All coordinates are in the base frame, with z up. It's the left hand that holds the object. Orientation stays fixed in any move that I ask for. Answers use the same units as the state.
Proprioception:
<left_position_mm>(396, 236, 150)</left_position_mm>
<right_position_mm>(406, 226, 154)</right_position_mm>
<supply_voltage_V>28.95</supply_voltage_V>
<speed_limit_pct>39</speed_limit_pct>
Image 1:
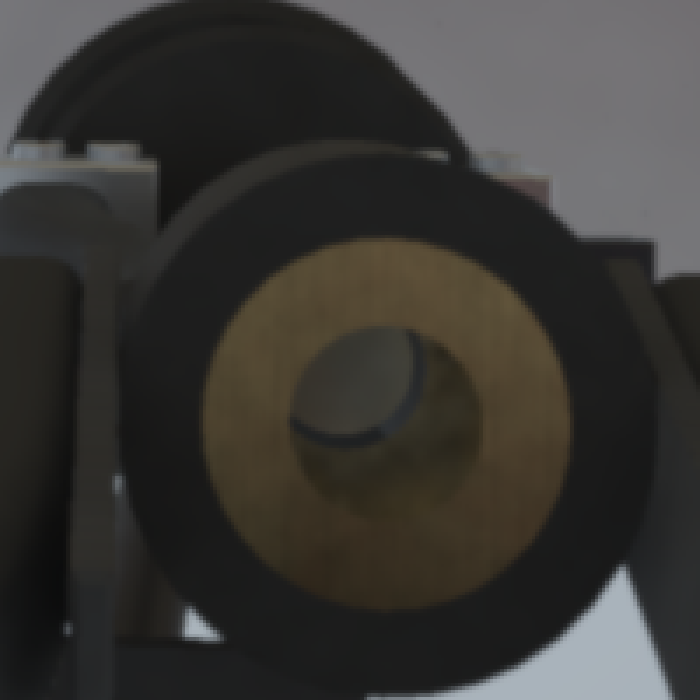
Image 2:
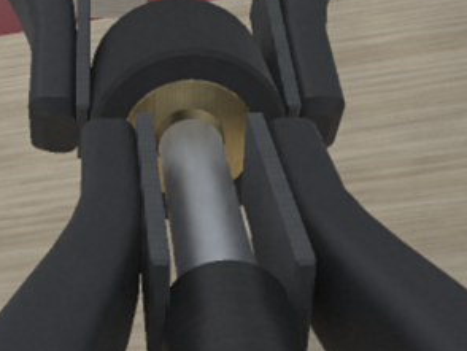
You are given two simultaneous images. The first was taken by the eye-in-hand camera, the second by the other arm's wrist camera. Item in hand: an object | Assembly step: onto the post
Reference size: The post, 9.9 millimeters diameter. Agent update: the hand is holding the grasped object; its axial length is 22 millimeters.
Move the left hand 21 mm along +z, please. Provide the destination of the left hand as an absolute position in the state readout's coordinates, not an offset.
(396, 236, 171)
